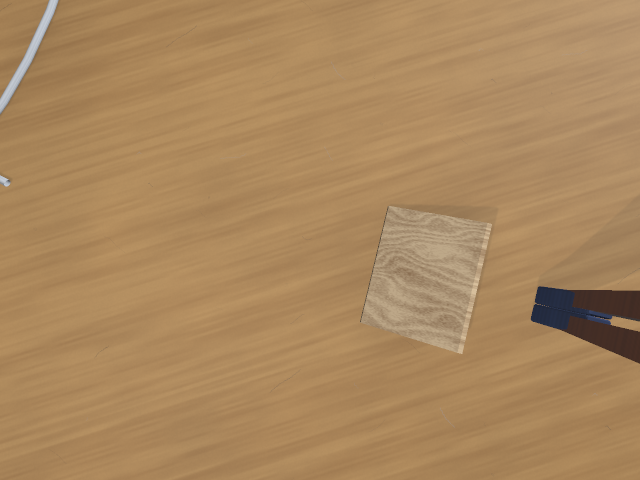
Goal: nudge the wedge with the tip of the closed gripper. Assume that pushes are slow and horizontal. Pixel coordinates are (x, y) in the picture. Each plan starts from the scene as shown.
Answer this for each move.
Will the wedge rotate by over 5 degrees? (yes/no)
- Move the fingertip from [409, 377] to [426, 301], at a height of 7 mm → no
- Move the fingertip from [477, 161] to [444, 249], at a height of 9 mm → no
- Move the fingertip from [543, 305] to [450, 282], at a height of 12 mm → no
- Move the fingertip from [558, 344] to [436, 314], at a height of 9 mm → yes
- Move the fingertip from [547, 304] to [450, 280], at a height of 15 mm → no
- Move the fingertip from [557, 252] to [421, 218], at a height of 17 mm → yes
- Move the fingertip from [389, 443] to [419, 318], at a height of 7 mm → no
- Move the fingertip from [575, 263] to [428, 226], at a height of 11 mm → yes
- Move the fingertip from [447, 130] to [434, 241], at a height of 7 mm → no
